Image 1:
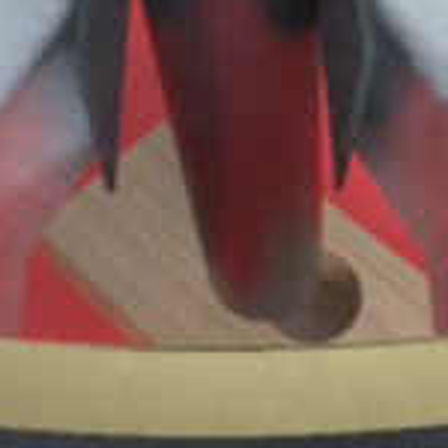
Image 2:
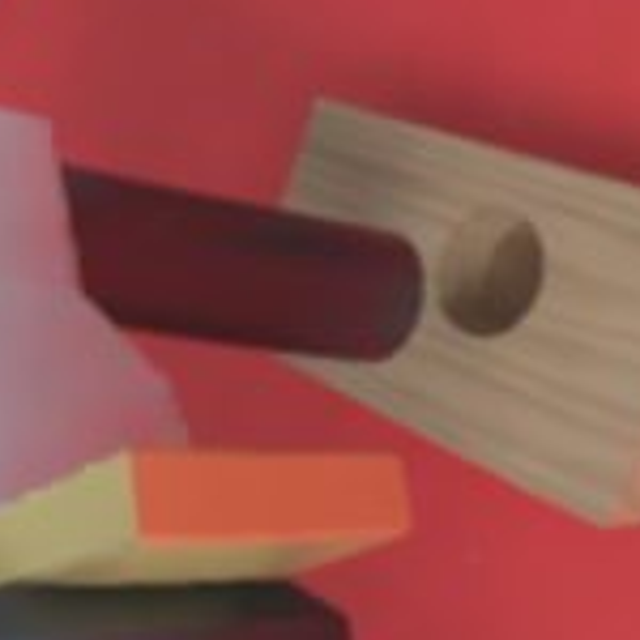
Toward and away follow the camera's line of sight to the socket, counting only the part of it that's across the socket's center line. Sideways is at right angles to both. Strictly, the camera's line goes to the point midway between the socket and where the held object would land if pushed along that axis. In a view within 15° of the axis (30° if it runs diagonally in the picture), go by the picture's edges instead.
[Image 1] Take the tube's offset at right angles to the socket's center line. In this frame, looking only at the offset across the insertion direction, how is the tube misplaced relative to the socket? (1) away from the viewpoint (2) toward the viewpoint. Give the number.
2
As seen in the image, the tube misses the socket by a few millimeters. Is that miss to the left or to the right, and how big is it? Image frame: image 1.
To the left, 8.6 mm
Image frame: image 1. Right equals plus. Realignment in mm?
8.6 mm
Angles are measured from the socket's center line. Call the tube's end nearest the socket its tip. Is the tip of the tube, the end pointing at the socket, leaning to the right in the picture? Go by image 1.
Yes
